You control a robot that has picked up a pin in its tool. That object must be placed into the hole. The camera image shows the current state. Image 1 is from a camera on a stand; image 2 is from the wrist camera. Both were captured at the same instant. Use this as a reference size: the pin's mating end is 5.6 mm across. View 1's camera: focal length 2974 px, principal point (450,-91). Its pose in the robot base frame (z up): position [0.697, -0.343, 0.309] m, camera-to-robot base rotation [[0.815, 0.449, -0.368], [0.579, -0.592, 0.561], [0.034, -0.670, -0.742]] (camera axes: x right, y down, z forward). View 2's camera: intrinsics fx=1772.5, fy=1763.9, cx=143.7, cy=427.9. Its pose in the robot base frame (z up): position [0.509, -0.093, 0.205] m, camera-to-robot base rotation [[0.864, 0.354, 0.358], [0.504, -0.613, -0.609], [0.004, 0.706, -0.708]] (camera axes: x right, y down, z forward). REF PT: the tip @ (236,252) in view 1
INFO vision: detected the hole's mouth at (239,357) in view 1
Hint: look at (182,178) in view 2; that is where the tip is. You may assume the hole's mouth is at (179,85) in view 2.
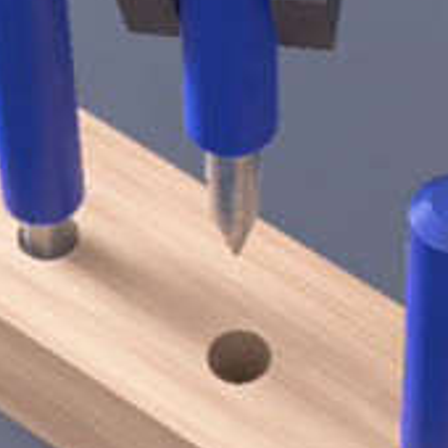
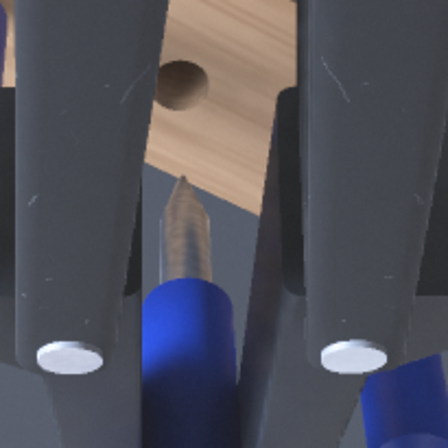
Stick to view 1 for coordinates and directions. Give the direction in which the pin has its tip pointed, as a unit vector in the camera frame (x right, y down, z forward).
[-0.03, 0.67, 0.74]
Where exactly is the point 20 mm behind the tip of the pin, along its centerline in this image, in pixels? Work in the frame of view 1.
(232,140)
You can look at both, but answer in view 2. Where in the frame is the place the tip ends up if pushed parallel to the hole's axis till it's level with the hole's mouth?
(179,81)
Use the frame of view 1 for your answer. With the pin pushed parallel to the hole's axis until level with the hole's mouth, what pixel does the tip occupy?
(239,352)
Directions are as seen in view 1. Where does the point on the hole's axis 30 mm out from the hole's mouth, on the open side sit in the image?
(233,199)
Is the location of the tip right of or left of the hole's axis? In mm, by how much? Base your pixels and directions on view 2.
0 mm
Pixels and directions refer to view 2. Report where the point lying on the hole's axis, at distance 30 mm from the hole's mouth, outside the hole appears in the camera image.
(184,240)
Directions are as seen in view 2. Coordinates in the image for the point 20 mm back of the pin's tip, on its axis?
(186,291)
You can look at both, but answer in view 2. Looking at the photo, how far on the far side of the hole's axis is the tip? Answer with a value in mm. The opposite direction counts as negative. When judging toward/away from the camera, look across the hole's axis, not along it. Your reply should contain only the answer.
-1
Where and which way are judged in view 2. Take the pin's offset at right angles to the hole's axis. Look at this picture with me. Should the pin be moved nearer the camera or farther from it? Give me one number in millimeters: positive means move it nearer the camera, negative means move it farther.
-1 mm
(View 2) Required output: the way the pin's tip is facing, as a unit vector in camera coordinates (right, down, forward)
[0.00, -0.71, 0.71]
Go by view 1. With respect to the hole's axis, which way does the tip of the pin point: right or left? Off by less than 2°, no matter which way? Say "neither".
neither
